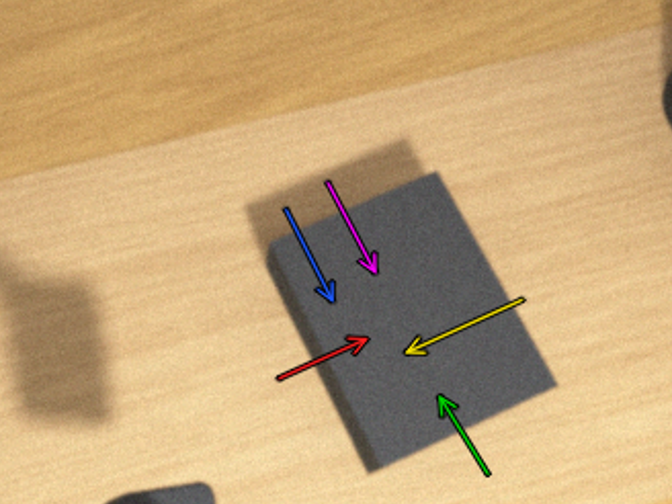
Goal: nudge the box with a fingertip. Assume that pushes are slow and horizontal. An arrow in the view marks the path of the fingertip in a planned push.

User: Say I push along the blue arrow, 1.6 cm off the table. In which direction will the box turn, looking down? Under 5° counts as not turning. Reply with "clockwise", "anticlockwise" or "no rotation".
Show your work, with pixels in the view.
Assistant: The push goes from [285, 209] to [332, 300].
In the view, it goes mostly down.
The center of mass is at [402, 322].
The push's line passes left of the center of mass.
Pushing down, left of the center of mass, turns it counterclockwise.
Answer: anticlockwise
